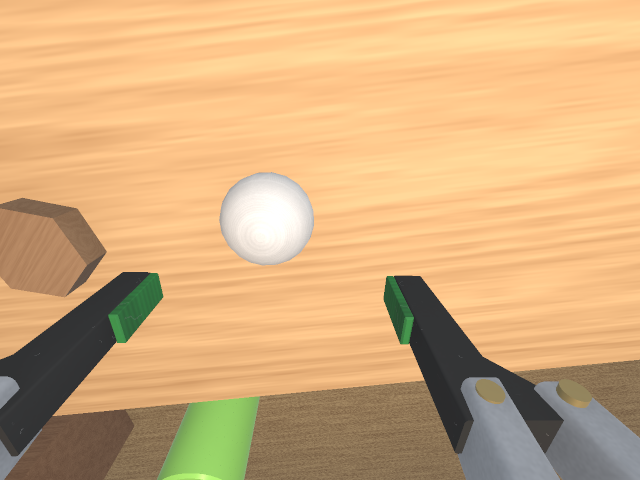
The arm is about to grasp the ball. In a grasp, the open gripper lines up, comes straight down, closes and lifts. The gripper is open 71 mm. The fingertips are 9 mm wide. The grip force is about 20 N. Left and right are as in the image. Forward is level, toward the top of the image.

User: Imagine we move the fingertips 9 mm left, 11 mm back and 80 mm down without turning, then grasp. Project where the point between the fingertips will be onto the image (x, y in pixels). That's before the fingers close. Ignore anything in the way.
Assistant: (276, 227)

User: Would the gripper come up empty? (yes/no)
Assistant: no
